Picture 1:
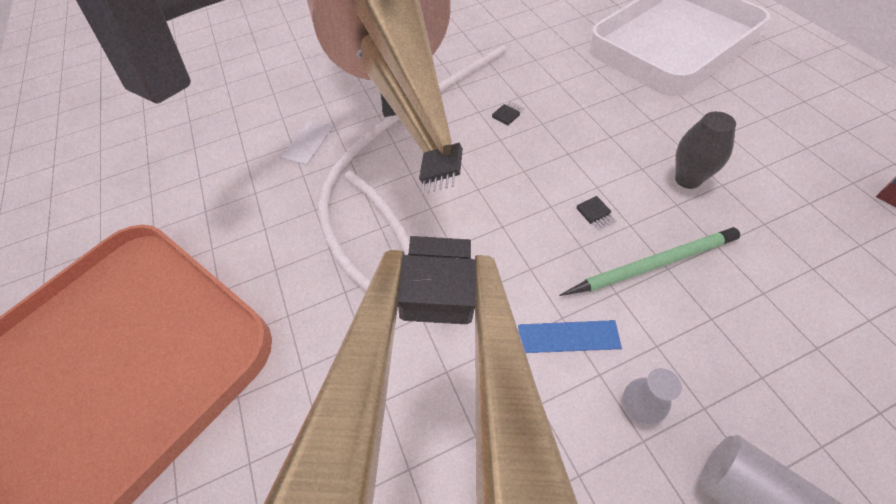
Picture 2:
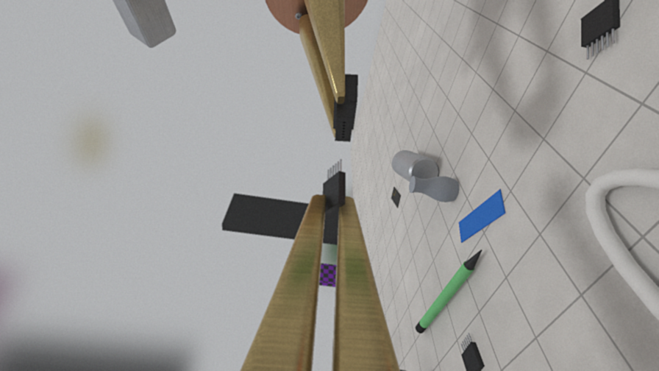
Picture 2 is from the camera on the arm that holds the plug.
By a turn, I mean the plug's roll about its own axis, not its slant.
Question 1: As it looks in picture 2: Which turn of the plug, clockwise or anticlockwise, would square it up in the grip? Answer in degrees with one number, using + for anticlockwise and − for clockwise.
26.8
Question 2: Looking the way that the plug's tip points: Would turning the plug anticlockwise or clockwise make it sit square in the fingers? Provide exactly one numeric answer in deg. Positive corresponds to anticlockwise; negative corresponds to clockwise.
26.8
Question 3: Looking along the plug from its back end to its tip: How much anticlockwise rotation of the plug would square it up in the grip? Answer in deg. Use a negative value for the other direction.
26.8
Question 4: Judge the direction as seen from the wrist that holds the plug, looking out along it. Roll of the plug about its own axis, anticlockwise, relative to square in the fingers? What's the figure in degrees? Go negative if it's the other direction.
-26.8
